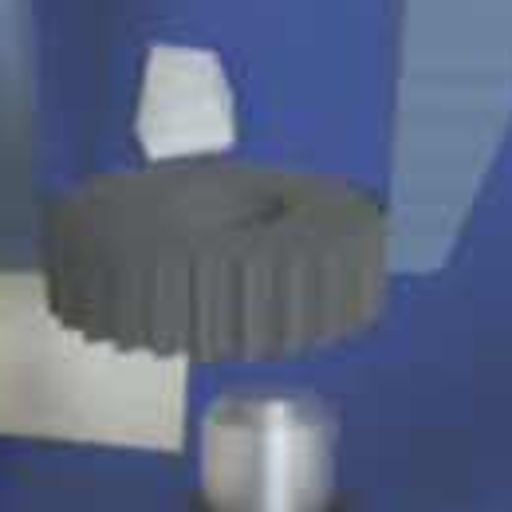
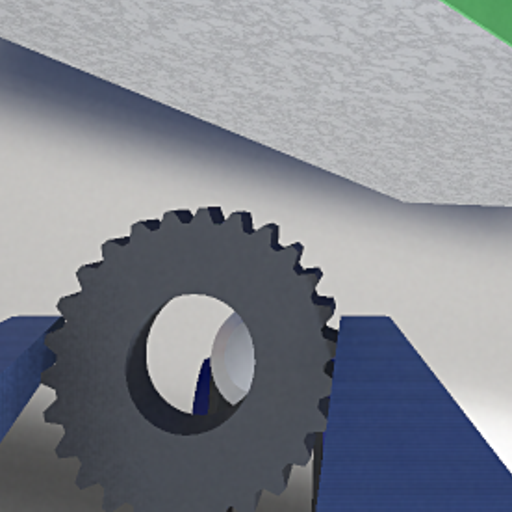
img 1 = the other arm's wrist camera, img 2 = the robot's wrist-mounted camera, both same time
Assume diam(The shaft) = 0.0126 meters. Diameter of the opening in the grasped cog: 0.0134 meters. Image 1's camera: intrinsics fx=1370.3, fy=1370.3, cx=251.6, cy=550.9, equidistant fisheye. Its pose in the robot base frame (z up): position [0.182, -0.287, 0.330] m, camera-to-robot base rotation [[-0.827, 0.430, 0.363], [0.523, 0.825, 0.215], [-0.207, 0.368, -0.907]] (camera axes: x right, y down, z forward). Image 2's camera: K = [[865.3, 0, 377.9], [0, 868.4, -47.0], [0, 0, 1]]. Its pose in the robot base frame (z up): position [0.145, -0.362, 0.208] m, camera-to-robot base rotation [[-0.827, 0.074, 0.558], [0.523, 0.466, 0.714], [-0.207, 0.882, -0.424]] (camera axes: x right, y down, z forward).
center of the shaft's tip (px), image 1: [268, 393]
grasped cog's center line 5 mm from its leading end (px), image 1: [214, 242]
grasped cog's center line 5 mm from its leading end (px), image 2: [196, 357]
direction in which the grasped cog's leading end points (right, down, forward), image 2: [-0.01, 0.27, 0.96]
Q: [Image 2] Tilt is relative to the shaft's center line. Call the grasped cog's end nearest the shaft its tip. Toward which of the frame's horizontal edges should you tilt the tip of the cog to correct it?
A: Toward the bottom edge
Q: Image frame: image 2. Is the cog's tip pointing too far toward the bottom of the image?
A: No
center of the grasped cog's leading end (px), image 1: [214, 294]
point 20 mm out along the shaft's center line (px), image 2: [236, 336]
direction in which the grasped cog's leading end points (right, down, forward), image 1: [-0.01, 0.85, 0.53]
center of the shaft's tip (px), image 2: [259, 353]
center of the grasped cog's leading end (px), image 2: [205, 349]
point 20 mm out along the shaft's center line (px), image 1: [269, 178]
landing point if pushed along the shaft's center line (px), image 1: [215, 393]
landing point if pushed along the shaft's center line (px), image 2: [218, 356]
